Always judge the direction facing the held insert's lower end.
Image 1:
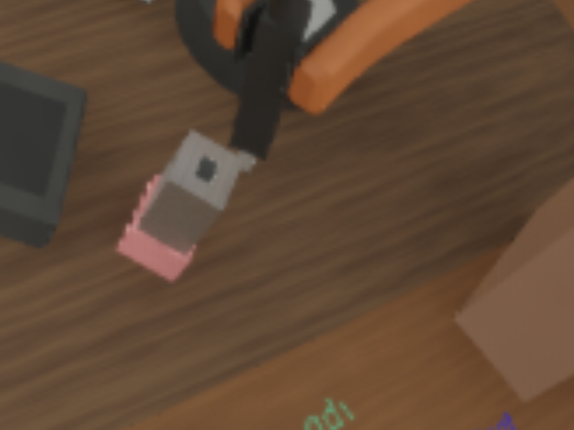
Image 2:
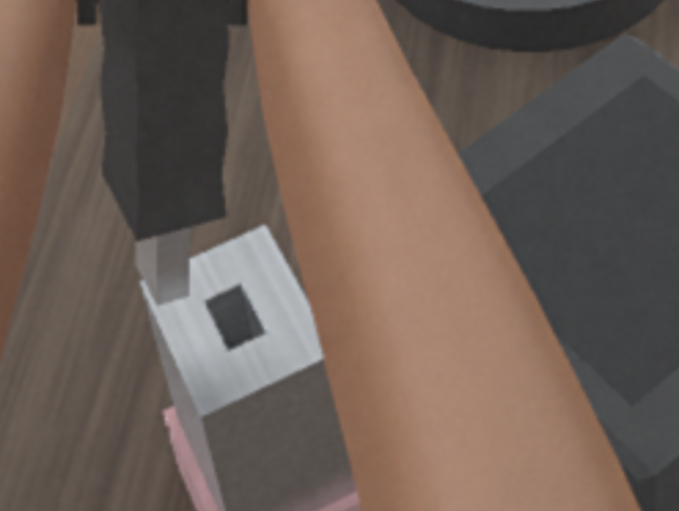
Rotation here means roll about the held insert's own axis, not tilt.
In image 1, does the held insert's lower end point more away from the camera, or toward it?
away

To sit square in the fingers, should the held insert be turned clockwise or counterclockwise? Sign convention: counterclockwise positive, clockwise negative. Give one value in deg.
21.1
